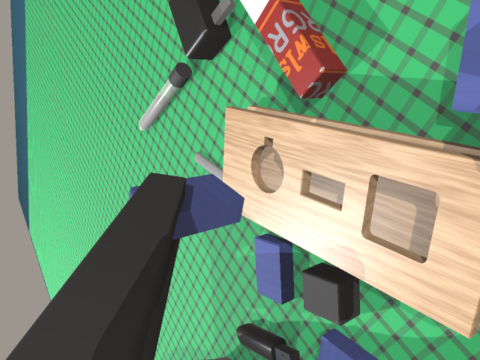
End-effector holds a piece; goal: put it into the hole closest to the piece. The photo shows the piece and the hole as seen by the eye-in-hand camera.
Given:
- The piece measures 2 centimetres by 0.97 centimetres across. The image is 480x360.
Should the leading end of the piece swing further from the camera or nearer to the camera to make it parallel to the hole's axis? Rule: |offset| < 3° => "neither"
neither
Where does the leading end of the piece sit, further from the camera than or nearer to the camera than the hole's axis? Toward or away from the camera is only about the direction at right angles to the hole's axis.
further
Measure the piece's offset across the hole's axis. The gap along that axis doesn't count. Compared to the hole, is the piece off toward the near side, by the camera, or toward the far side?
Toward the far side, 9.8 mm.
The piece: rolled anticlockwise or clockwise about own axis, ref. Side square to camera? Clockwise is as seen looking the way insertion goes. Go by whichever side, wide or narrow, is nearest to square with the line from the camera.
clockwise
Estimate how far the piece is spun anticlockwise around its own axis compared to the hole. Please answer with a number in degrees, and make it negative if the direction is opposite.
-9.8
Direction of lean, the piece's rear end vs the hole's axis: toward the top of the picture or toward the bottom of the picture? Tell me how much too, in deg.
0.0°
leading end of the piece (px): [227, 196]
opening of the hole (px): [321, 189]
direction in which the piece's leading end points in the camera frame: [0.79, -0.14, 0.60]
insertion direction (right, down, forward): [0.79, -0.14, 0.60]
